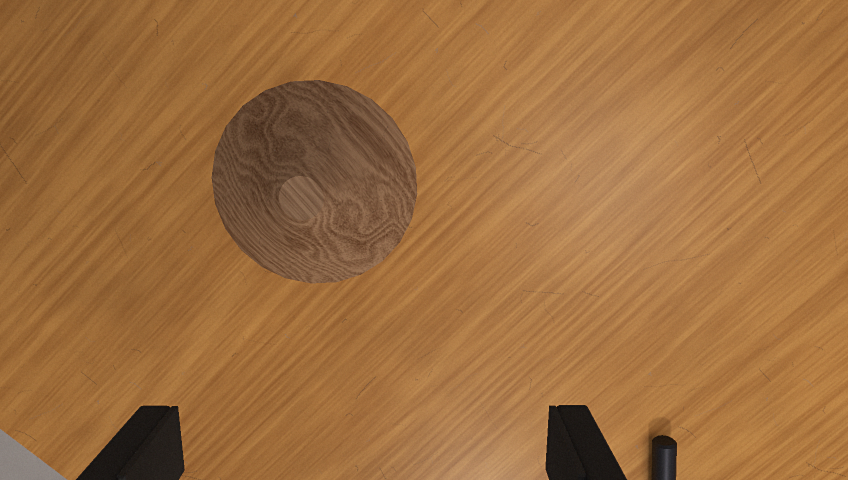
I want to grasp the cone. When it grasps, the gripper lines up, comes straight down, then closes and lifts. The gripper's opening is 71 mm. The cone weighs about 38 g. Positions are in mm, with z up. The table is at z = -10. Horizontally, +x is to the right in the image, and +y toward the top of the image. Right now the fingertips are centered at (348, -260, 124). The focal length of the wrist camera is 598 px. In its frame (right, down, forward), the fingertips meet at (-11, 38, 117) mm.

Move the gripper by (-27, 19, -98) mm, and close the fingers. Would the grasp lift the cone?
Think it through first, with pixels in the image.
Open fingertips: (206, 231) and (412, 232)
Their height above the table: 37 mm
Way in: clear.
Between the pads: nothing. They close 8 mm short of it.
Answer: No.

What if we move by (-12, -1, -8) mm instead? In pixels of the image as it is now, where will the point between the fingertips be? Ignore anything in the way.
(312, 419)

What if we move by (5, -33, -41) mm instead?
(400, 461)

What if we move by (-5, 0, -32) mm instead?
(356, 365)

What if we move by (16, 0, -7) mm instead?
(443, 418)

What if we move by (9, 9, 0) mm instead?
(413, 394)
